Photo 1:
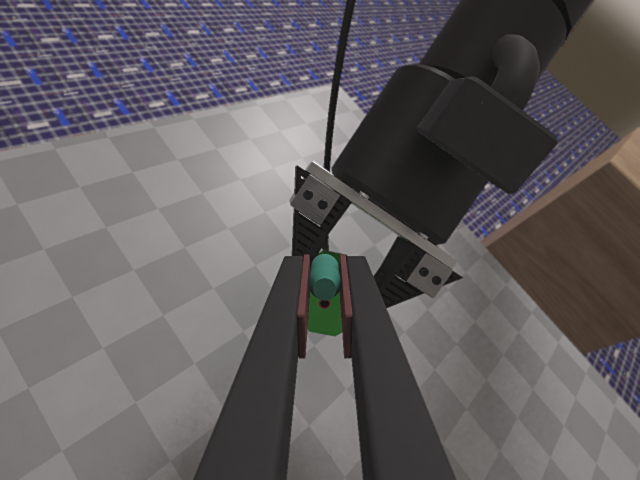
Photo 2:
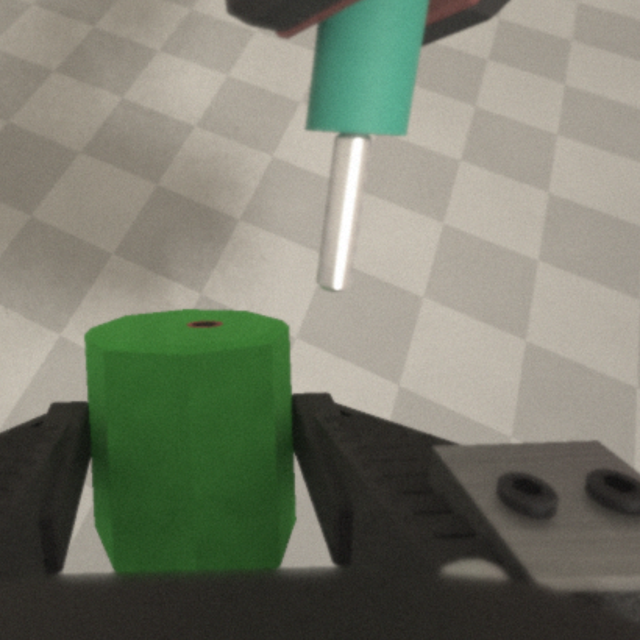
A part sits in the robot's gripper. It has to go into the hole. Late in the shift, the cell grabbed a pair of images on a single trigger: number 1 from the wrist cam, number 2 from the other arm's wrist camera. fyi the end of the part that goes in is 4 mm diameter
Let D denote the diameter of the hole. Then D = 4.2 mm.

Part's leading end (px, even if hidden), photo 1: (324, 259)
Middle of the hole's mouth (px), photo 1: (324, 303)
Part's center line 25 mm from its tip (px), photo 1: (324, 271)
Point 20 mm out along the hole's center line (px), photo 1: (323, 326)
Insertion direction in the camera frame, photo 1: [0.02, -0.33, 0.94]
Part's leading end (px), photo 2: (332, 288)
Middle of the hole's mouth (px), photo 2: (204, 324)
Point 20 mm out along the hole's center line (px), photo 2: (199, 200)
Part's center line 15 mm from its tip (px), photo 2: (350, 160)
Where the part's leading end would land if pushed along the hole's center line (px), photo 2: (334, 352)
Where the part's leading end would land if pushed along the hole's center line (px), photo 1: (325, 252)
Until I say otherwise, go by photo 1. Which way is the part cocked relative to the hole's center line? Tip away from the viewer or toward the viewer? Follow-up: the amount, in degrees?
13 deg away
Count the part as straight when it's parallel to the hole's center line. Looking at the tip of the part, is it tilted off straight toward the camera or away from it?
Away
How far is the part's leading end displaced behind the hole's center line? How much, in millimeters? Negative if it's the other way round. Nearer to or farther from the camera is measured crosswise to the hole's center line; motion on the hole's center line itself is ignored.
-26
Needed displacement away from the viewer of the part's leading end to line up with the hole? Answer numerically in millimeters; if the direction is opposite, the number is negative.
26
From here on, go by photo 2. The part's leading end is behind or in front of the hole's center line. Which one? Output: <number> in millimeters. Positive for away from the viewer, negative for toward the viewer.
-19
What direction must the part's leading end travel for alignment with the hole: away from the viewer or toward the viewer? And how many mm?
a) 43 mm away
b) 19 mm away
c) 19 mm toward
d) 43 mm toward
b
